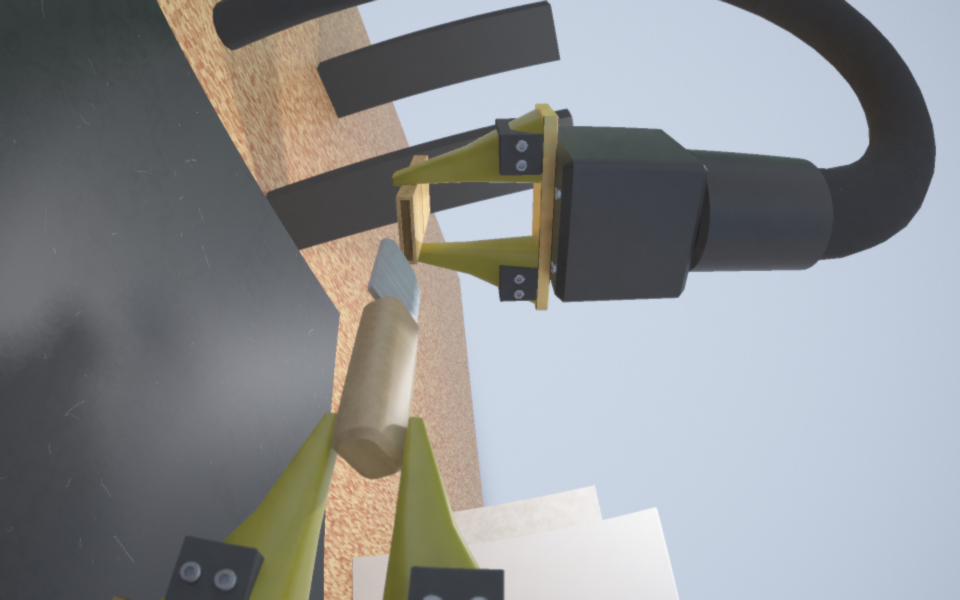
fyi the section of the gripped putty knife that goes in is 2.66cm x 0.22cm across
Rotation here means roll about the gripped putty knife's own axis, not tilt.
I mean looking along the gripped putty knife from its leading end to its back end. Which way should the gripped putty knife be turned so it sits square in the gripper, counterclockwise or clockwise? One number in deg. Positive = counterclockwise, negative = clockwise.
26
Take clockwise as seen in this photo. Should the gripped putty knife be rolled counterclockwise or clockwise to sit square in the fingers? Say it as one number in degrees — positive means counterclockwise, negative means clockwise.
-26
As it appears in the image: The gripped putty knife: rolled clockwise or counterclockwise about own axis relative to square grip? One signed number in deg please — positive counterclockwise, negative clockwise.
26
